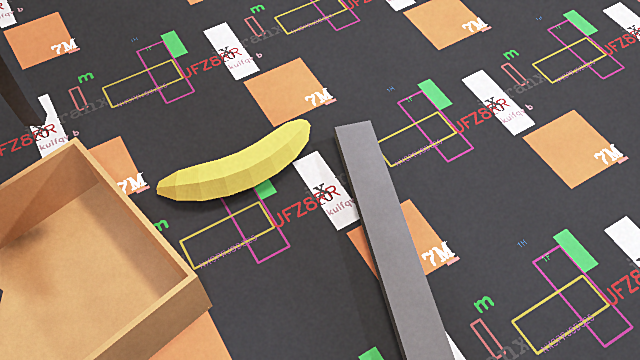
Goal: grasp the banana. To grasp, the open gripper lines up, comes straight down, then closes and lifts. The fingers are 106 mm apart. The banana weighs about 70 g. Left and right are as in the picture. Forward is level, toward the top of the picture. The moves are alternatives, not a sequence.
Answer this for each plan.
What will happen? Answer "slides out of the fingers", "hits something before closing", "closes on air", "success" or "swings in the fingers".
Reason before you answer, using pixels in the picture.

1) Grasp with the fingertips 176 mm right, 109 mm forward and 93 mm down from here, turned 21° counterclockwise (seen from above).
Open fingertips: (298, 92) and (352, 190)
Their height above the table: 17 mm
Way in: clear.
Between the pads: nothing. They close 4 mm to the side of it.
Answer: closes on air

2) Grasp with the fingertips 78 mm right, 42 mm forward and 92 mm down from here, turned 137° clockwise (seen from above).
Open fingertips: (149, 170) and (241, 257)
Their height above the table: 18 mm
Way in: clear.
The fingers overlap it by 5 mm from their tips.
They meet a corner or a slope.
That's too steep for friction to hold.
Answer: slides out of the fingers

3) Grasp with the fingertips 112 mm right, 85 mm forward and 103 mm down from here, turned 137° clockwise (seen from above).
Open fingertips: (201, 134) and (291, 211)
Their height above the table: 7 mm
Way in: clear.
The fingers overlap it by 21 mm from their tips.
Width at the pads: 37 mm
Once gripped, the pads press on it about 10° from head-on.
Weight: about 70 g
Center of mass: (242, 165), 5 mm horizontally from the middle of where it's gripped
The pads can hold that.
Answer: success

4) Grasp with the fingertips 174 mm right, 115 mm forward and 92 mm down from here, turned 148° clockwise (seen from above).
Open fingertips: (285, 91) and (362, 177)
Their height above the table: 18 mm
Way in: clear.
Between the pads: nothing. They close 4 mm to the side of it.
Answer: closes on air

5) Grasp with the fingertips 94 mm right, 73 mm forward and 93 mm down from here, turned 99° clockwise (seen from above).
Open fingertips: (152, 171) and (287, 183)
Their height above the table: 17 mm
Way in: clear.
The fingers overlap it by 12 mm from their tips.
They meet a corner or a slope.
That's too steep for friction to hold.
Answer: slides out of the fingers

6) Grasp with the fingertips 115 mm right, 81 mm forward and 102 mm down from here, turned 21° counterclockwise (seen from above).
Open fingertips: (225, 125) and (272, 229)
Their height above the table: 8 mm
Way in: clear.
The fingers overlap it by 21 mm from their tips.
Width at the pads: 33 mm
Once gripped, the pads press on it about 5° from head-on.
Weight: about 70 g
Center of mass: (242, 165), 5 mm horizontally from the middle of where it's gripped
The pads can hold that.
Answer: success
